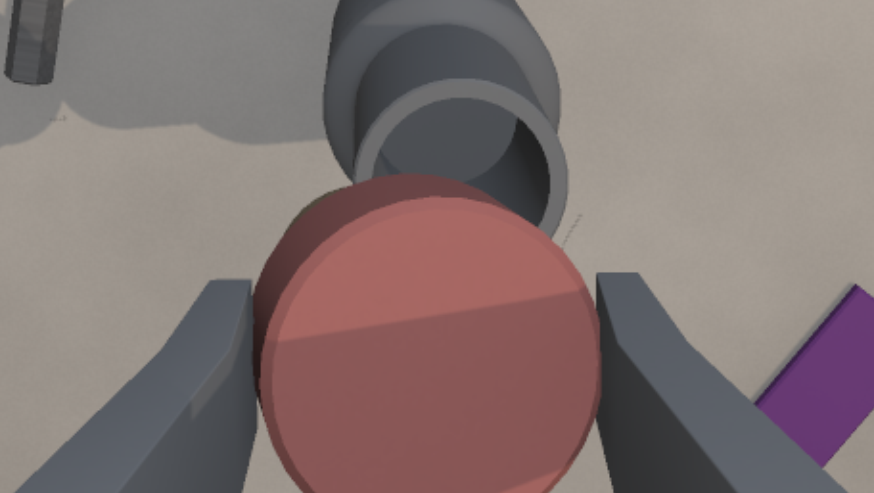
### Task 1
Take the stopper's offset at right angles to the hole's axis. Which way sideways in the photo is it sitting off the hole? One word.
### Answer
left

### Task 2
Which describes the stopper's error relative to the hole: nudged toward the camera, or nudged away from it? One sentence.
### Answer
It's nudged away from the camera.

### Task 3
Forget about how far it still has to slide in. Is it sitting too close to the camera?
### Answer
No

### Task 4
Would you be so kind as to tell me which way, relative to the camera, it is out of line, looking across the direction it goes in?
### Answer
Away from the camera

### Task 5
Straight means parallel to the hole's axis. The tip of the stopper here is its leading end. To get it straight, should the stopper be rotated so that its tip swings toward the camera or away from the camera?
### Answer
Toward the camera

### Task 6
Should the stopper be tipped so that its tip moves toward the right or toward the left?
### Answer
Its tip should move toward the right.

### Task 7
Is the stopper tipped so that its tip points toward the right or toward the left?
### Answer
Its tip points toward the left.

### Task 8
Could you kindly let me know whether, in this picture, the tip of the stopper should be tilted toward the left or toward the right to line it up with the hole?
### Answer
The tip should be tilted toward the right.
